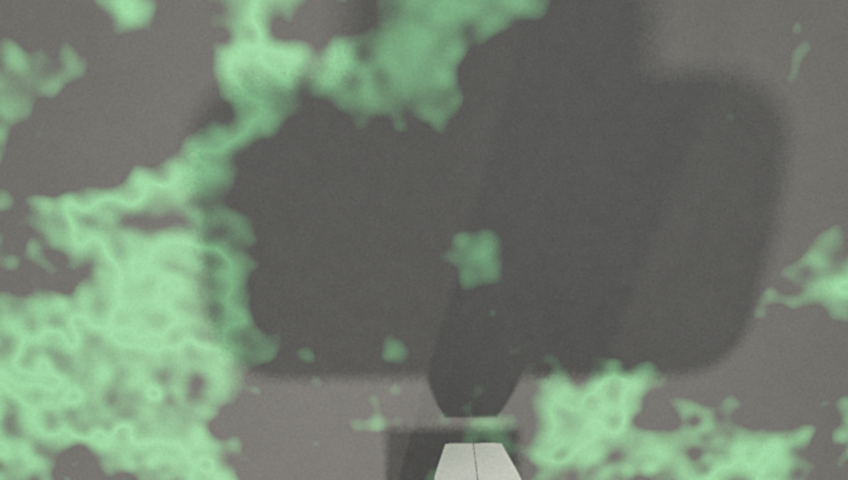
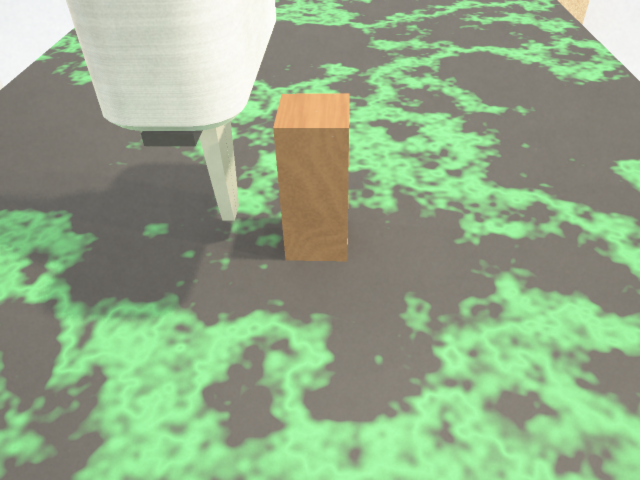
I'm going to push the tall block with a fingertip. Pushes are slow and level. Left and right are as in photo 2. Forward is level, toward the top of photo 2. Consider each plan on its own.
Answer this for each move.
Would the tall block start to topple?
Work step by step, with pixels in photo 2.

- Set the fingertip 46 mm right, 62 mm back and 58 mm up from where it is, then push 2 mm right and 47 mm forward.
Center of mass: (315, 181)
Path: (305, 191) to (313, 133)
The push is 71 mm up, and the edge of the base is 17 mm past the center of mass.
Tipping takes table friction over about 0.2, and most tables have more.
Answer: Yes

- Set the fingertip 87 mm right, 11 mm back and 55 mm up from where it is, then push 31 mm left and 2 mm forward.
Center of mass: (315, 181)
Path: (393, 133) to (328, 132)
The push is 68 mm up, and the edge of the base is 17 mm past the center of mass.
Tipping takes table friction over about 0.2, and most tables have more.
Answer: Yes
